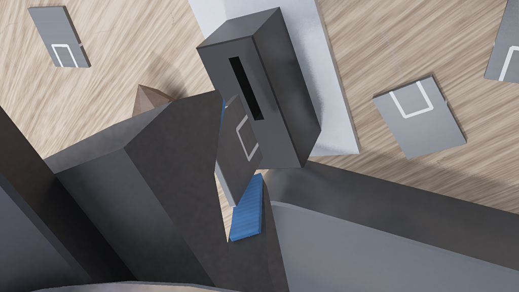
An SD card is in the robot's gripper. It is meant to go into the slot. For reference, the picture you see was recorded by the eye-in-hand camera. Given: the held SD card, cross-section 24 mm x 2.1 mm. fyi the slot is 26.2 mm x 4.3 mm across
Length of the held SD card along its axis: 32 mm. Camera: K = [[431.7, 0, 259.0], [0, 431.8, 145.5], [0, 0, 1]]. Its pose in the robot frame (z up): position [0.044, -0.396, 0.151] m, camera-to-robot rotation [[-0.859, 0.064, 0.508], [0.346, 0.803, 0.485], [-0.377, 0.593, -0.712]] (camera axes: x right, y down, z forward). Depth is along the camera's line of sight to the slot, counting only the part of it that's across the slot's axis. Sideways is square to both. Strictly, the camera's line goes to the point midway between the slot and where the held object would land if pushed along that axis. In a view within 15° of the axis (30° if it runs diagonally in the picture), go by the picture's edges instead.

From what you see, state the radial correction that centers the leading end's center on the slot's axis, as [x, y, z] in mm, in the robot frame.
[4.2, -7.2, 0.0]

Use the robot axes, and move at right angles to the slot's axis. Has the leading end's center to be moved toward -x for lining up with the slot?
No

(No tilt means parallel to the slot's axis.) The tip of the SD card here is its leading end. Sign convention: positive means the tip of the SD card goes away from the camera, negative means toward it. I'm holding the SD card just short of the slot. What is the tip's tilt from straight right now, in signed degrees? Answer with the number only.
15.4

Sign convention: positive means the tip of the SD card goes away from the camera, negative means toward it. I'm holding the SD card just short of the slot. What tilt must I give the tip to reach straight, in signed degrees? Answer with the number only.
-15.4

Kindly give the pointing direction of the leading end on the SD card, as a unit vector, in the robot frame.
[0.21, 0.17, -0.96]

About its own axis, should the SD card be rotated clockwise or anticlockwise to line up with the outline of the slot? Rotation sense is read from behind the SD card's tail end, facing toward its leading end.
Clockwise

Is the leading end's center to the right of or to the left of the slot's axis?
Right

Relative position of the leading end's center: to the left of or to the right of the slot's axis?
Right

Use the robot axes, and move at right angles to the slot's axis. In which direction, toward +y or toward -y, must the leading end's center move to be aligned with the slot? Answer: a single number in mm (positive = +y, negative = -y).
-7.2

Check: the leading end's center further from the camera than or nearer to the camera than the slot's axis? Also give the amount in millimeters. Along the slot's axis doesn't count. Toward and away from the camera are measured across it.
Further, 1.1 mm

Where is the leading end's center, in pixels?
[248, 126]

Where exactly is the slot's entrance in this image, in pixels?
[246, 89]

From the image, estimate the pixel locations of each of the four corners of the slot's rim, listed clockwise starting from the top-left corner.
[228, 58], [238, 56], [264, 119], [254, 120]

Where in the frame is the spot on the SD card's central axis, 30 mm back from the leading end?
[220, 167]

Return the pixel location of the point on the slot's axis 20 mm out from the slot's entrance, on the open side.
[222, 120]

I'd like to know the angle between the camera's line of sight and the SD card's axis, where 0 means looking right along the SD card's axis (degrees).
27.9°

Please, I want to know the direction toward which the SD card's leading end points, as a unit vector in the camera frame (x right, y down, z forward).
[0.25, -0.42, 0.87]

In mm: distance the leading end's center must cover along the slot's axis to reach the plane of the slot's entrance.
13.9 mm

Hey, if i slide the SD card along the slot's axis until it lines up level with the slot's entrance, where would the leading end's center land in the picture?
[263, 105]

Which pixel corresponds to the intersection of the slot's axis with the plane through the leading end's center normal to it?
[230, 110]
